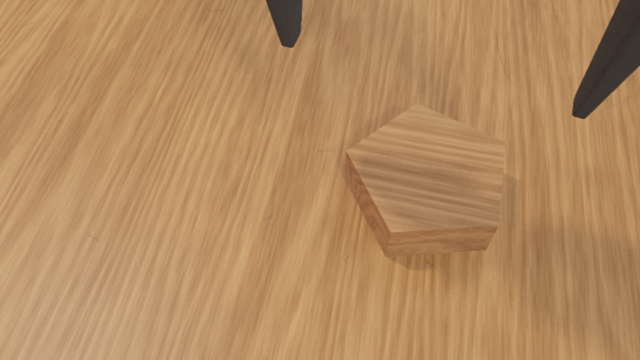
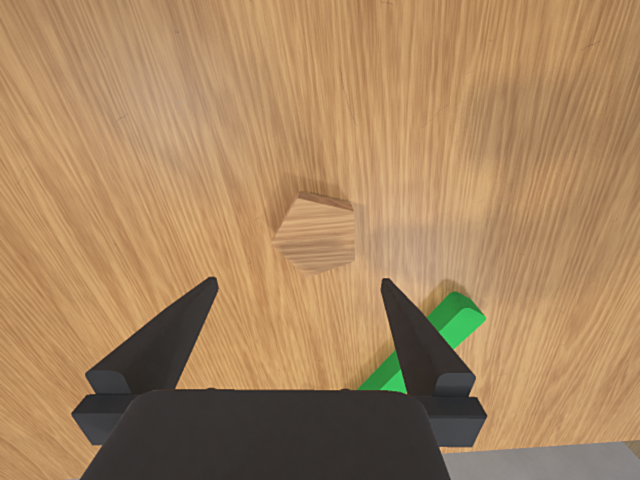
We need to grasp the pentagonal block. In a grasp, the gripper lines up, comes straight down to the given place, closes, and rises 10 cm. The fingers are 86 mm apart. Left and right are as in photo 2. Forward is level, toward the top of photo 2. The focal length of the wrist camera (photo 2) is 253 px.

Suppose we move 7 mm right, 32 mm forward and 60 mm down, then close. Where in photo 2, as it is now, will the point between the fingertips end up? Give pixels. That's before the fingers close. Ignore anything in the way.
[314, 193]

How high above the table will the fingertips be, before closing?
8 mm

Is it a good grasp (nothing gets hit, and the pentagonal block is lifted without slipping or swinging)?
No.
